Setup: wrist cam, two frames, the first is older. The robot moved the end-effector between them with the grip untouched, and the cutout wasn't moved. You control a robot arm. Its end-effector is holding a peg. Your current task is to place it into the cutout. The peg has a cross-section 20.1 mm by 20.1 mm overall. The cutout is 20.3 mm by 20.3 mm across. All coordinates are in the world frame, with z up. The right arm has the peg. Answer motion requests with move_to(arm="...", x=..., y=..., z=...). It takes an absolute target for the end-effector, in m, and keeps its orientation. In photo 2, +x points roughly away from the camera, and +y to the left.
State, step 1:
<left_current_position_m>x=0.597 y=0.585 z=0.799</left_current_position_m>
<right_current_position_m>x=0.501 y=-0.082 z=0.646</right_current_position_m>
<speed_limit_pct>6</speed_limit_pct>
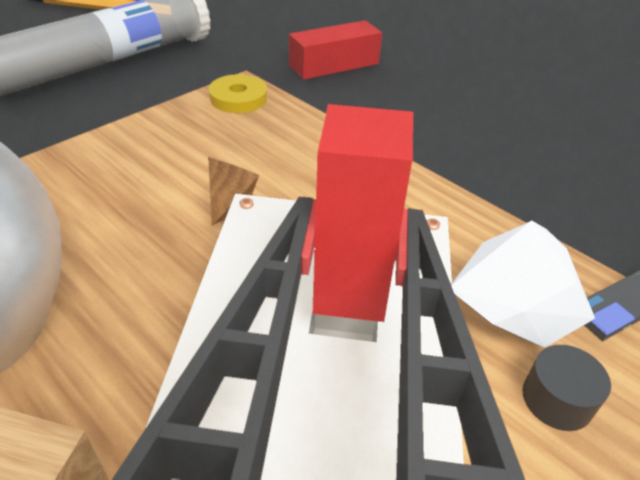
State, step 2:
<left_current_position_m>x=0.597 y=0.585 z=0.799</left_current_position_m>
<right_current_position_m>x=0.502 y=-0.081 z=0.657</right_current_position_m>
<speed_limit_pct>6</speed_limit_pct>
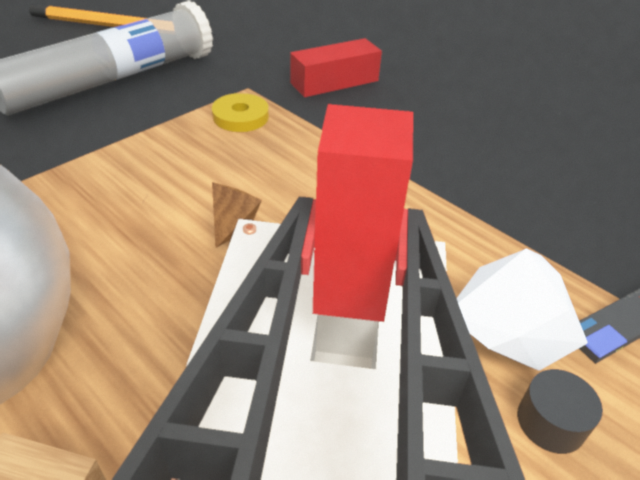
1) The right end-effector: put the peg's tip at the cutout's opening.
move_to(arm="right", x=0.502, y=-0.081, z=0.635)
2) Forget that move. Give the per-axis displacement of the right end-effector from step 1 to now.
x=0.001 y=0.001 z=0.011
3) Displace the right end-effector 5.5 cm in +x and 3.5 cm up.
move_to(arm="right", x=0.557, y=-0.081, z=0.692)
